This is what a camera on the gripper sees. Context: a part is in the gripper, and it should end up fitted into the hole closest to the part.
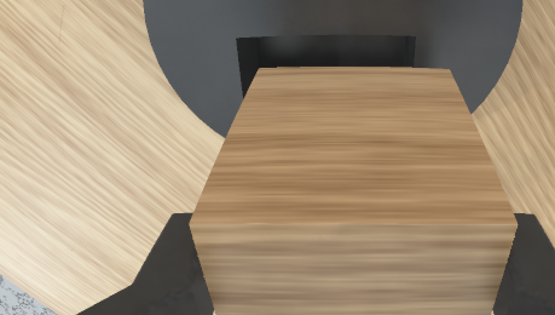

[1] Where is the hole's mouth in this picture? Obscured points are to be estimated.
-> [325, 73]
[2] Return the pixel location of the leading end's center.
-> [353, 105]
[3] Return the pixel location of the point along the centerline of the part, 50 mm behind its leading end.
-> [353, 218]
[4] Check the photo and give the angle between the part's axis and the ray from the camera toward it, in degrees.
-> 25°
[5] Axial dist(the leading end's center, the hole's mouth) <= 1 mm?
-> no
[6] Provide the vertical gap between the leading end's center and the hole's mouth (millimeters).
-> 15 mm
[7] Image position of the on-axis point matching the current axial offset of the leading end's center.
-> [322, 94]
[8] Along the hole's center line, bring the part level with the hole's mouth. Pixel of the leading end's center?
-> [354, 83]
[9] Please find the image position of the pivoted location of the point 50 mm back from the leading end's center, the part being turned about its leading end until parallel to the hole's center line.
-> [352, 226]
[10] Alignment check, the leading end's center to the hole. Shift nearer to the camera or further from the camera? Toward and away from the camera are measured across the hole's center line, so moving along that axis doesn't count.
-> nearer
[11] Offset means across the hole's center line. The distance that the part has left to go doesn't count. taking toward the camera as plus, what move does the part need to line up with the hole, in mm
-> +3 mm
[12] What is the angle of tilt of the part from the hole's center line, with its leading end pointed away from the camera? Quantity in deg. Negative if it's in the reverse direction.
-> 2
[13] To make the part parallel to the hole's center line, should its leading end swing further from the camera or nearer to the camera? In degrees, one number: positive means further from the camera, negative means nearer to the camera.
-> -2
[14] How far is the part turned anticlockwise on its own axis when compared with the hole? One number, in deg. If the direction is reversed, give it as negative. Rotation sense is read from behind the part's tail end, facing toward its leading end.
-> 0
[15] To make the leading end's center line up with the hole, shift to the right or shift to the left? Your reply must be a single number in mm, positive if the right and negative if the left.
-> -9
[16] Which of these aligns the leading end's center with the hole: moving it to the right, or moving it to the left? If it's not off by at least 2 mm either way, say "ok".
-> left
